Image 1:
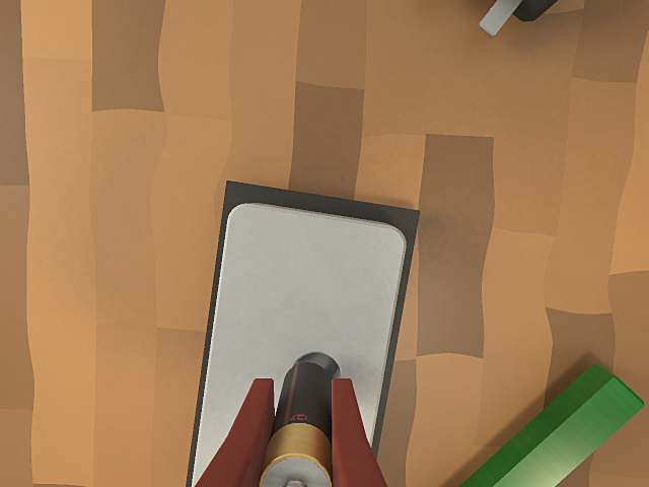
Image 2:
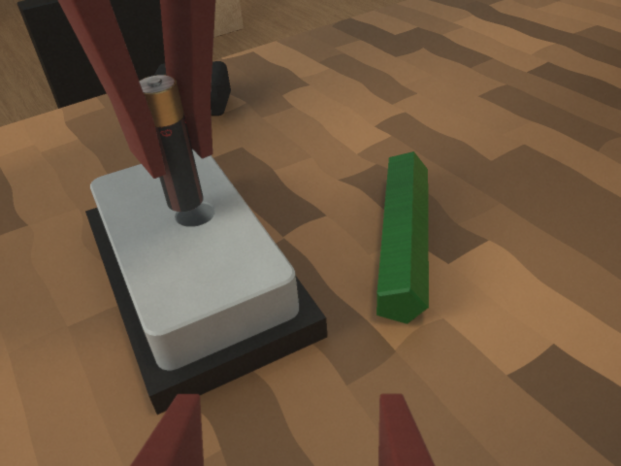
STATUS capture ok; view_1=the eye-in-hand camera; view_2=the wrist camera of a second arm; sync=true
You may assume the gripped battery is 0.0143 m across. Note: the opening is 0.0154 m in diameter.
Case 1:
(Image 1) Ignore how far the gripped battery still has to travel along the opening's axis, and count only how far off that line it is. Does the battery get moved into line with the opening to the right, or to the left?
right
